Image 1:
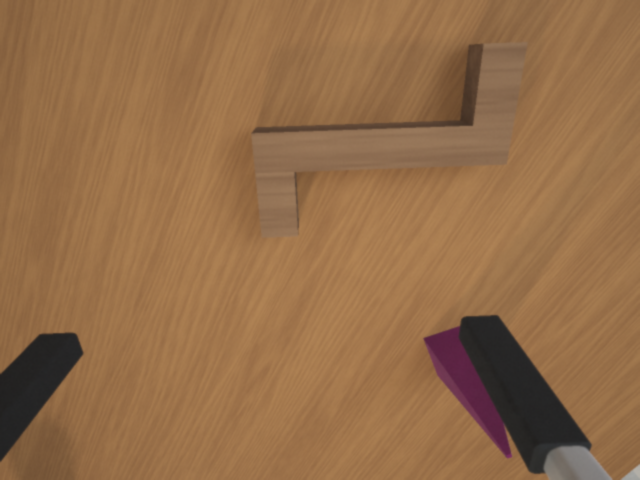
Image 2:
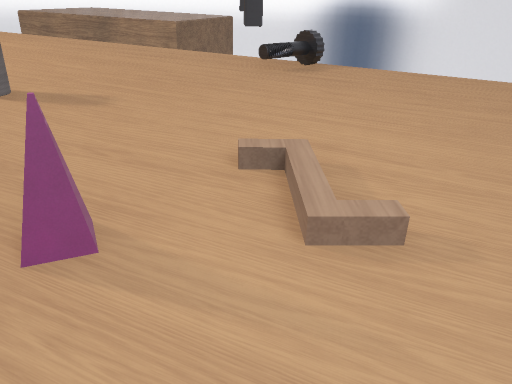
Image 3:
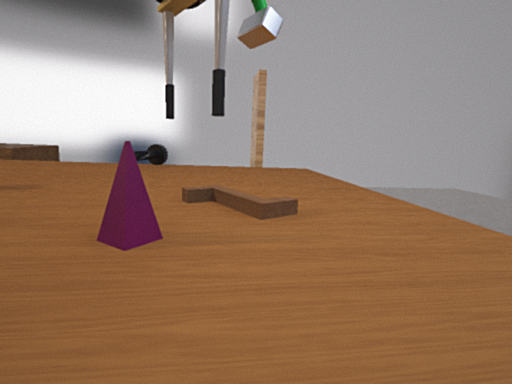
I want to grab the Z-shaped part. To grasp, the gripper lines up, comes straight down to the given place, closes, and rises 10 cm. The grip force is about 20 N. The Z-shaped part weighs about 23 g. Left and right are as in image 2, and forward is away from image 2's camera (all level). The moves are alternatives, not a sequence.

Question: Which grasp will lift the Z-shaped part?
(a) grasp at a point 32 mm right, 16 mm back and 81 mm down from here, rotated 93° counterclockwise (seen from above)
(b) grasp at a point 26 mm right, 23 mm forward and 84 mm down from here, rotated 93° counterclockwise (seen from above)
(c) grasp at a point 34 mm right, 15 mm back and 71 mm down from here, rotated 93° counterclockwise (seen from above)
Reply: (a)
